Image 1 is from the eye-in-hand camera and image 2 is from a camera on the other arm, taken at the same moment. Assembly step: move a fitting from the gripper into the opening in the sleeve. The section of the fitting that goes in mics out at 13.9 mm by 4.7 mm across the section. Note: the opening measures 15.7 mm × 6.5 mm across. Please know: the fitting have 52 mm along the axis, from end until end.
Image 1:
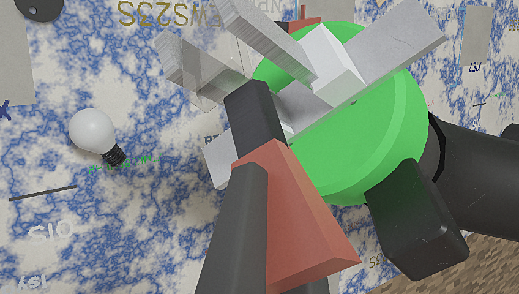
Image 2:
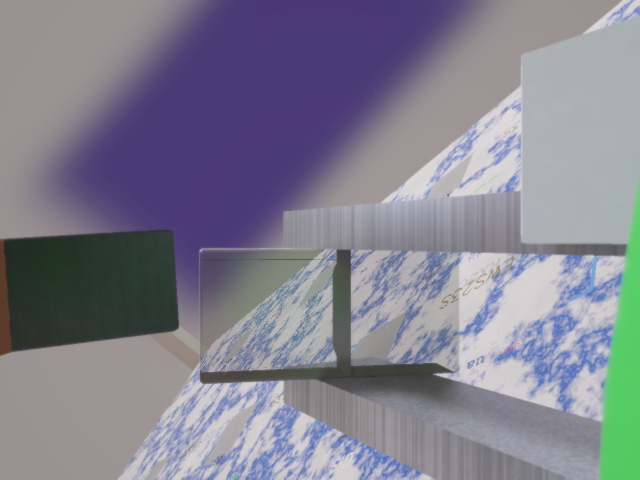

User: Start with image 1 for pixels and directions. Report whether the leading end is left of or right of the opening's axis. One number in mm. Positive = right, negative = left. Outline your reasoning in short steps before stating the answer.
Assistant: Leading end at [242, 91], opening at [218, 87]
Gap along the axis ≈ 3.7 mm
Pushed straight in, it lands at [240, 83]
Its miss has a component of 22.7 px right
Scale that way ≈ 3.59 px/mm
Offset = 22.7 / 3.59 = 6.3 mm
Answer: 6.3
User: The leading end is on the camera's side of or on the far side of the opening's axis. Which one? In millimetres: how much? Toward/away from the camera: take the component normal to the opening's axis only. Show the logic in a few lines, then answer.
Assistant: Image 1: leading end at [242, 91], opening at [218, 87]
Image 2: leading end at [172, 278], opening at [199, 313]
Let g be the gap along the axis, d the offset away from image 1's camera, and s the offset to the right in image 1
s ≈ 6.3 mm
In image 1 it looks 1.9 mm out along the axis: 0.62 g + 0.79 d - 0.03 s = 1.9
In image 2 it looks 3.6 mm out along the axis: 1.0 g - 0.01 d - 0.01 s = 3.6
Solving: g = 3.7 mm, d = -0.2 mm
Answer: camera's side, 0.2 mm
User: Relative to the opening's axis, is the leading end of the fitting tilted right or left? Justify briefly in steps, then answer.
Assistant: Leading end at [242, 91]
50 mm back along its center line: [294, 272]
If it were straight, that would be at [274, 256]
The difference has a component of 20.2 px right
At about 4.93 px/mm, that's 20.2 / 4.93 = 4.1 mm
Its back end leans asin(4.1 / 50) = 5° that way, so its leading end points left
Answer: left
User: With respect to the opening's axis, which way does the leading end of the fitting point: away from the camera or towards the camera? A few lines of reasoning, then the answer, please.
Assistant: If it were straight, the fitting would be seen about 39° from end-on
It's seen about 53° from end-on
Its back end leans 53 - 39 = 14° away from the camera, so its leading end points towards the camera
Answer: towards
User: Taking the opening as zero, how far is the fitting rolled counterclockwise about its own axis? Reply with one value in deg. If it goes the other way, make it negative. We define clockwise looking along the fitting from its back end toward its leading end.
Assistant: -1
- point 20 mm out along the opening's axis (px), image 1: [225, 137]
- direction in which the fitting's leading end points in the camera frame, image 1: [-0.24, -0.84, 0.49]
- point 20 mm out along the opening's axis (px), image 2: [52, 316]
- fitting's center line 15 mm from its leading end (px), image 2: [55, 289]
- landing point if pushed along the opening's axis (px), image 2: [199, 278]
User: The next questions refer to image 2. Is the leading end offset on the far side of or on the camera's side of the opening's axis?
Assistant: camera's side
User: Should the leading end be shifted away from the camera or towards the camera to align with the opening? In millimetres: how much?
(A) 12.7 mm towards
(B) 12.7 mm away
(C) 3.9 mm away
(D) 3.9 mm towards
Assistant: C
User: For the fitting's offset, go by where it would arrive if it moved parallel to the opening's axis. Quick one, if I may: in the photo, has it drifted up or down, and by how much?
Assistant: Up, 4.9 mm
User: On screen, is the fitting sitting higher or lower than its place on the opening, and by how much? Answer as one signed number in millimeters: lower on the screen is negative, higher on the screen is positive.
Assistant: +4.9 mm
